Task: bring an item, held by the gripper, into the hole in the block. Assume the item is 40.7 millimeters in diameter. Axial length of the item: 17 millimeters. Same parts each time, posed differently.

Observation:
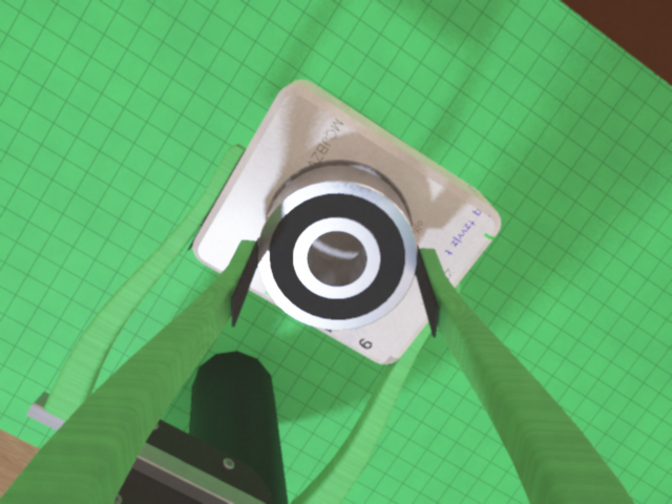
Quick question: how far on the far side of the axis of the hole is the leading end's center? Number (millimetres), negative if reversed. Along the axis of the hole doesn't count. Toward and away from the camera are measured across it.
0.0
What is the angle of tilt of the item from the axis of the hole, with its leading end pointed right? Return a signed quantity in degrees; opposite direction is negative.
0
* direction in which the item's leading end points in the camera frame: [0.04, -0.34, 0.94]

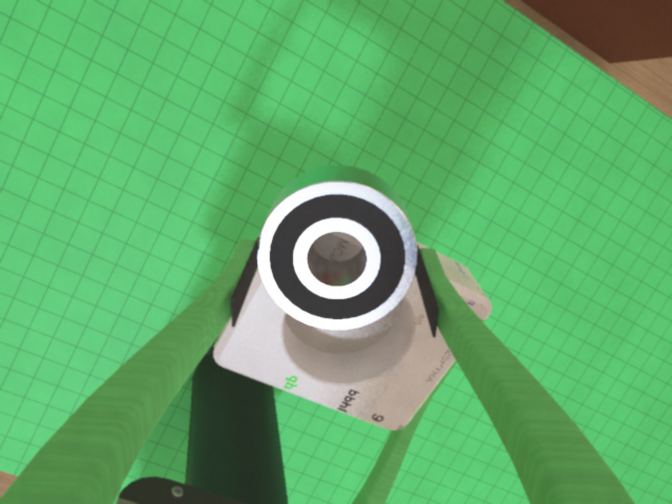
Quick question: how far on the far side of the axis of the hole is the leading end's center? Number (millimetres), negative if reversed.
-34.7
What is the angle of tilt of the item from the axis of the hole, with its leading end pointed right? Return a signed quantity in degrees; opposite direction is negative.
6
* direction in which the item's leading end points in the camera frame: [0.04, -0.36, 0.93]

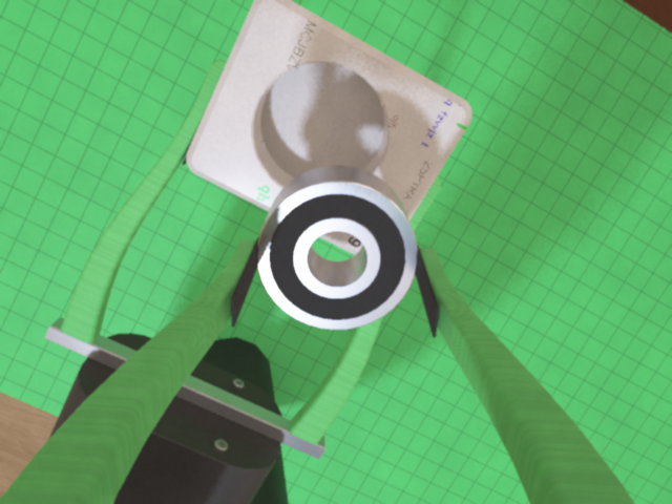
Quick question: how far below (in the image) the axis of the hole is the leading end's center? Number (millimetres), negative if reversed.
24.6
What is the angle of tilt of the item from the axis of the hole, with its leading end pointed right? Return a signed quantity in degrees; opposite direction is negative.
-1
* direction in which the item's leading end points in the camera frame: [0.02, -0.36, 0.93]

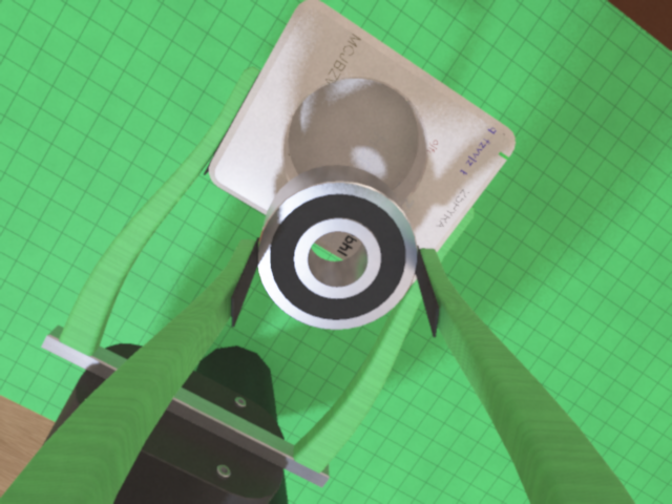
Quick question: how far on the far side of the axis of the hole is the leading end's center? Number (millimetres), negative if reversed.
20.6
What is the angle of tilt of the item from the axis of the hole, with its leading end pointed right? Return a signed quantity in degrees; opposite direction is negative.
-2
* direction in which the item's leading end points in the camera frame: [-0.02, -0.36, 0.93]

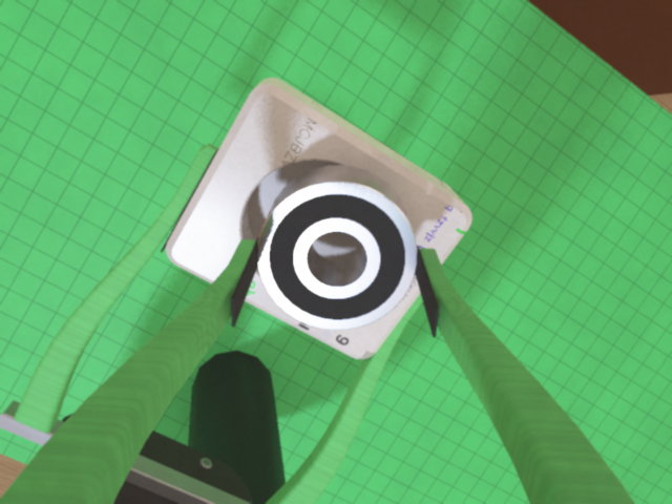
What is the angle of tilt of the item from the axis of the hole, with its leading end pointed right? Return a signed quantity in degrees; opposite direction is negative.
4
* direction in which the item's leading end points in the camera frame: [0.04, -0.36, 0.93]
